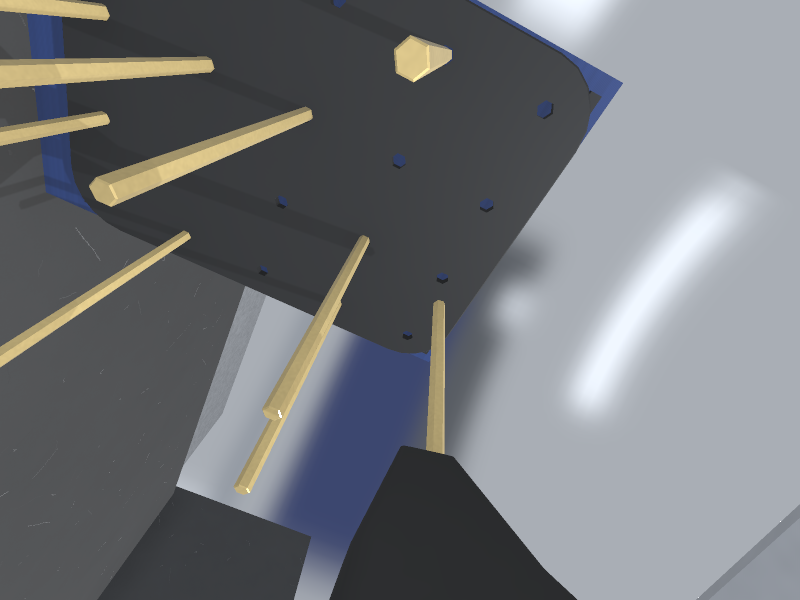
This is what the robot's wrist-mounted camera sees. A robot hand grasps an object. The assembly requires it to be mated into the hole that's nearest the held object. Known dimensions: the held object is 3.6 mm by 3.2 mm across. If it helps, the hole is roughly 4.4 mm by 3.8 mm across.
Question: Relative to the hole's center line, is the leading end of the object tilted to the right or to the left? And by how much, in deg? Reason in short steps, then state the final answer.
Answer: Leading end at x=439, y=304
30 mm back along its center line: x=437, y=378
If it were straight, that would be at x=432, y=376
The difference has a component of 5.3 px to the right
At about 4.36 px/mm, that's 5.3 / 4.36 = 1.2 mm
Its tail end leans asin(1.2 / 30) = 2° that way, so its leading end points to the left
Final answer: left, 2°
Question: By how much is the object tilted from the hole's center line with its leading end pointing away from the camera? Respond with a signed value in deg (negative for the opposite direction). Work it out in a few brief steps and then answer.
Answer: Leading end at x=439, y=304
30 mm back along its center line: x=437, y=378
If it were straight, that would be at x=432, y=376
The difference has a component of 1.8 px further from the camera
At about 3.15 px/mm, that's 1.8 / 3.15 = 0.6 mm
Its tail end leans asin(0.6 / 30) = 1° that way, so its leading end points nearer to the camera
Final answer: -1
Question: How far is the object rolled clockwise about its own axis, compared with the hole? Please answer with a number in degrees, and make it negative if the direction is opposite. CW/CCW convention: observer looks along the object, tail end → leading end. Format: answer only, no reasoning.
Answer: -9
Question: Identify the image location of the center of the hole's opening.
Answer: x=442, y=278
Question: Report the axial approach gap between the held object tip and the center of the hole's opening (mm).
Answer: 16.0 mm
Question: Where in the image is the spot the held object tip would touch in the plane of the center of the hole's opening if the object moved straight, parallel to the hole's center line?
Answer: x=441, y=277
